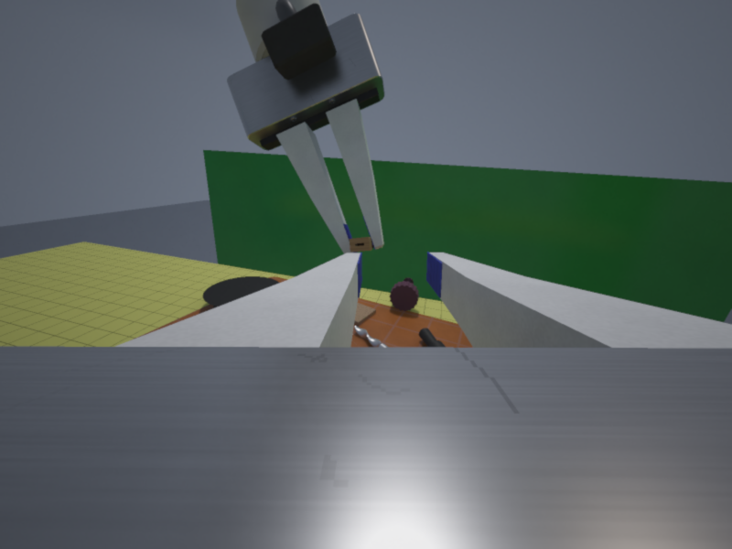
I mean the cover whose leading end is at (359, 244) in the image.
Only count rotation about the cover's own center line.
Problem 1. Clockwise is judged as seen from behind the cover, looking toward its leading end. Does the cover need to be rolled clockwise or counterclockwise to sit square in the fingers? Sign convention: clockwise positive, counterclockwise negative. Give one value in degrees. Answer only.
14.6
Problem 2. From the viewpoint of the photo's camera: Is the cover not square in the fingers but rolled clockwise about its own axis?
Yes
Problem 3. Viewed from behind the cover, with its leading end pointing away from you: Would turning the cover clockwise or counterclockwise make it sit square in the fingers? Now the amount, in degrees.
14.6° clockwise
